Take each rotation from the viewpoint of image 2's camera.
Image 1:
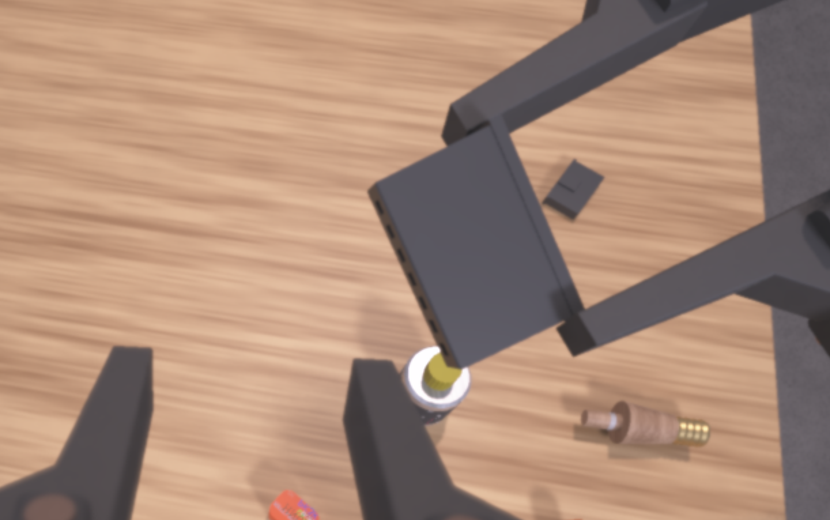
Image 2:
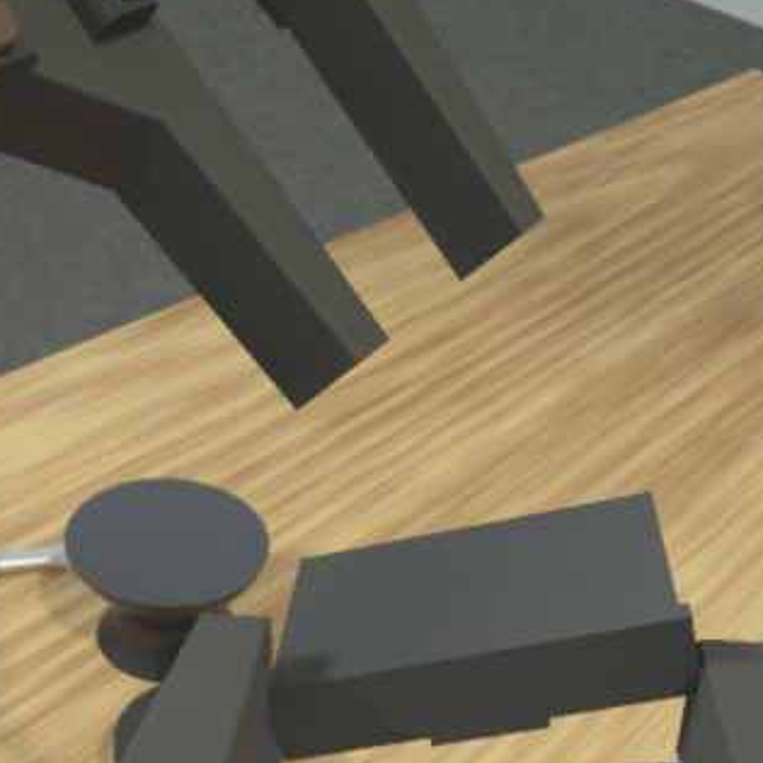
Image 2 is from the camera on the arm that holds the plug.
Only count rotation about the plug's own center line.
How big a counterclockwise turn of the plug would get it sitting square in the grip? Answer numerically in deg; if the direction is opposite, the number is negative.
-16

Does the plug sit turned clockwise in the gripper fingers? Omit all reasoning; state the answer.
no
